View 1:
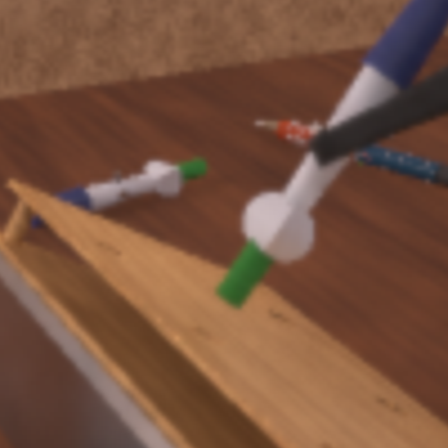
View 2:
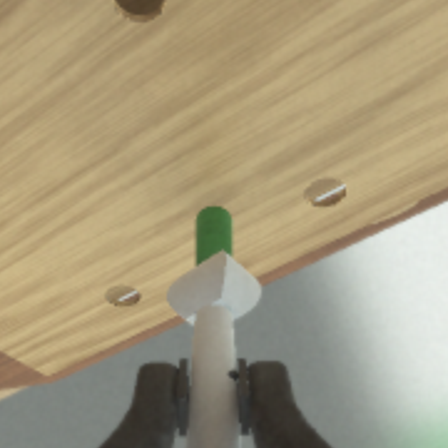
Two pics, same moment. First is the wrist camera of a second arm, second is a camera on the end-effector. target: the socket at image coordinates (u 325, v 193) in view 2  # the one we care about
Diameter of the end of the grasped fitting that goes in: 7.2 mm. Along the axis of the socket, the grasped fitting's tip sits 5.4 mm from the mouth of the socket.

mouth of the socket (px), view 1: (208, 336)
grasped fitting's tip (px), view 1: (227, 300)
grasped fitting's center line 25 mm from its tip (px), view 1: (291, 209)
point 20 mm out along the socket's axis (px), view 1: (252, 252)
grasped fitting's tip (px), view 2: (214, 219)
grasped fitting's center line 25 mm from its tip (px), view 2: (213, 312)
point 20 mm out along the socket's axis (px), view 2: (333, 272)
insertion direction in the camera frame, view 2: [-0.01, -0.87, 0.49]
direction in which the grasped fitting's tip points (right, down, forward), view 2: [0.01, -0.81, 0.59]
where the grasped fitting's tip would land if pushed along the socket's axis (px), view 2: (213, 198)
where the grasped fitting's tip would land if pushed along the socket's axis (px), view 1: (216, 321)
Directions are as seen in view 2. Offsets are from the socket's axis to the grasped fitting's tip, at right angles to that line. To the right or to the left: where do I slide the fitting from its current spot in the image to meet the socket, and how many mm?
To the right, 22.5 mm
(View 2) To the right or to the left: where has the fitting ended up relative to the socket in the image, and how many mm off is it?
To the left, 22.5 mm
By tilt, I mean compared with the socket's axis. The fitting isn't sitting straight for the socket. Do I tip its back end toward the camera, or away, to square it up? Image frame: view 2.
Away
